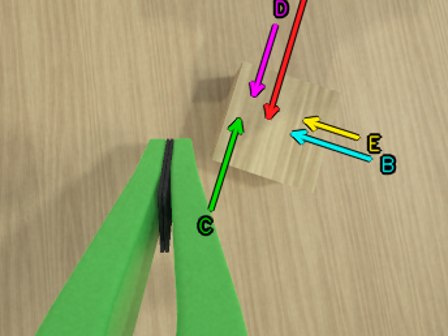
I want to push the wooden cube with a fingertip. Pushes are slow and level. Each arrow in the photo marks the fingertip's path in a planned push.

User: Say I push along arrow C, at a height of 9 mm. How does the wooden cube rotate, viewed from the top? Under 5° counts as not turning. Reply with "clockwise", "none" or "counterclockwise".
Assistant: clockwise
